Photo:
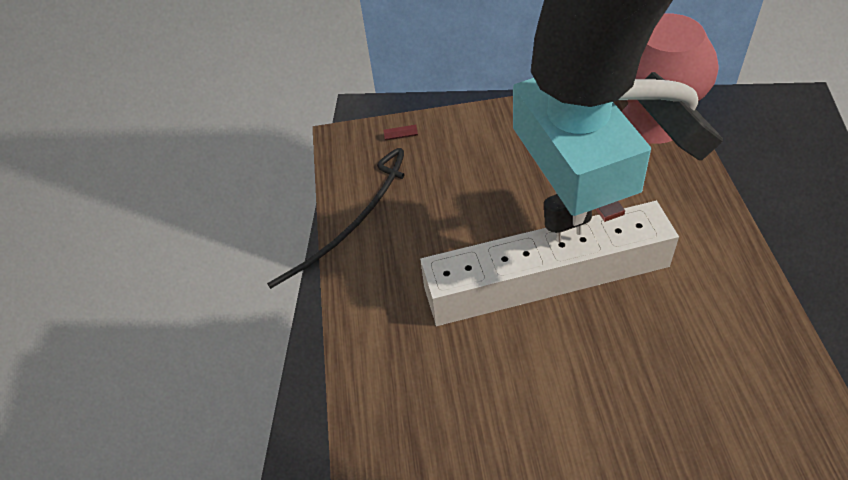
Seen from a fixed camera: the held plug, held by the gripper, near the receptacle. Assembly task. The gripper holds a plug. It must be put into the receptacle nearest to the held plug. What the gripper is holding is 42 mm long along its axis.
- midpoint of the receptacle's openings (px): [572, 242]
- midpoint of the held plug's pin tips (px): [569, 237]
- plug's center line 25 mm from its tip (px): [568, 214]
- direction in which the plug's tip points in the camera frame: [0.16, 0.75, 0.64]
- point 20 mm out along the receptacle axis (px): [574, 227]
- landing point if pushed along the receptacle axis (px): [568, 243]
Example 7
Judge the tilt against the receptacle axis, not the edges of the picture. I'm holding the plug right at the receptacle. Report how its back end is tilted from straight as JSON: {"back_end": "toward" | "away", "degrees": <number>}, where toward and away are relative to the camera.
{"back_end": "away", "degrees": 9}
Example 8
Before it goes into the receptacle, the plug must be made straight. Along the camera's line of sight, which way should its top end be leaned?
Toward the camera
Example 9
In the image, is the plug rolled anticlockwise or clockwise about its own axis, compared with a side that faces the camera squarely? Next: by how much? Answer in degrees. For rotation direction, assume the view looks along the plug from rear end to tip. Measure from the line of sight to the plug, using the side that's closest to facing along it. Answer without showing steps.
anticlockwise, 26°
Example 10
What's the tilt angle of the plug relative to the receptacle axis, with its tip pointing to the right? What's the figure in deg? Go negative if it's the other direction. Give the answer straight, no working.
+7
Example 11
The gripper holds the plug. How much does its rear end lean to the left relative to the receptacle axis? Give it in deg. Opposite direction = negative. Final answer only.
+7
